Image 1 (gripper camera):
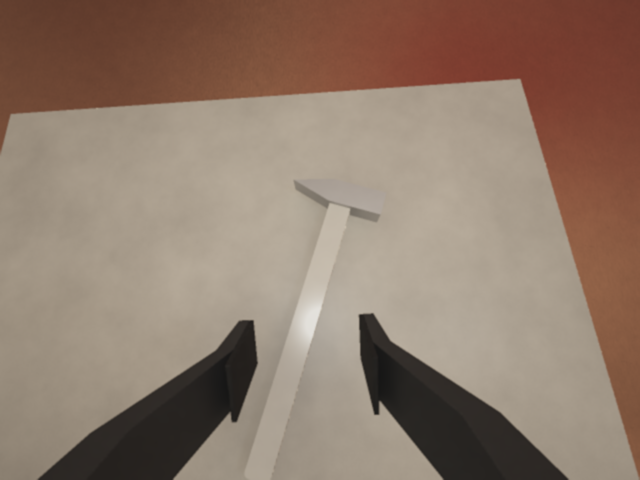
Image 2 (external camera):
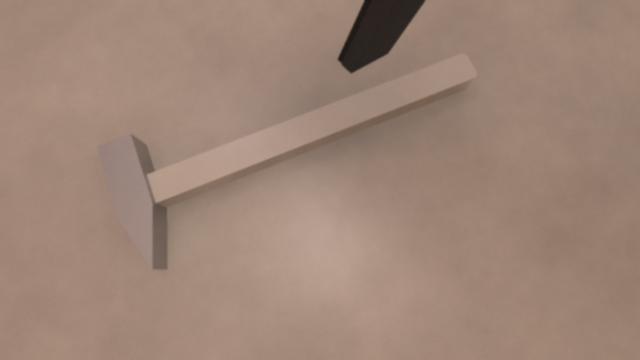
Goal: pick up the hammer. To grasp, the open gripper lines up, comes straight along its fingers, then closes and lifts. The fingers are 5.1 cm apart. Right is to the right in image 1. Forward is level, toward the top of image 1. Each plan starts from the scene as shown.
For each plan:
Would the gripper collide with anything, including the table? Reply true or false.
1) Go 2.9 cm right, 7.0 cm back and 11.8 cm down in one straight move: true
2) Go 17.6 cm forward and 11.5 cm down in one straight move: true
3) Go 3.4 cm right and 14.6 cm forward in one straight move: false
